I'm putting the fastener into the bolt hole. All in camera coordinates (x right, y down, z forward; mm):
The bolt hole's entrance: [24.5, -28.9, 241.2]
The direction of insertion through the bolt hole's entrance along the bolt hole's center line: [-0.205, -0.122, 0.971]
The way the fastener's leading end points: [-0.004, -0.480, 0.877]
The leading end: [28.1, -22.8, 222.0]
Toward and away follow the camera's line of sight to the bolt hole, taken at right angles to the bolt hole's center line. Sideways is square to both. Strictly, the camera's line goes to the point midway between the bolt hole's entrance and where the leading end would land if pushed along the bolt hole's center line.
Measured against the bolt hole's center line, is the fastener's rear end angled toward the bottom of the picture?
Yes
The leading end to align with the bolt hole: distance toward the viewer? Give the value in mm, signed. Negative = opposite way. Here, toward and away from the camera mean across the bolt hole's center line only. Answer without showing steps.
-0.3
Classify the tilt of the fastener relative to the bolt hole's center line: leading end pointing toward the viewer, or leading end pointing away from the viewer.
Away
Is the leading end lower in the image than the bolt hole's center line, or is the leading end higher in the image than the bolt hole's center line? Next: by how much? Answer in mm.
Lower, 3.7 mm
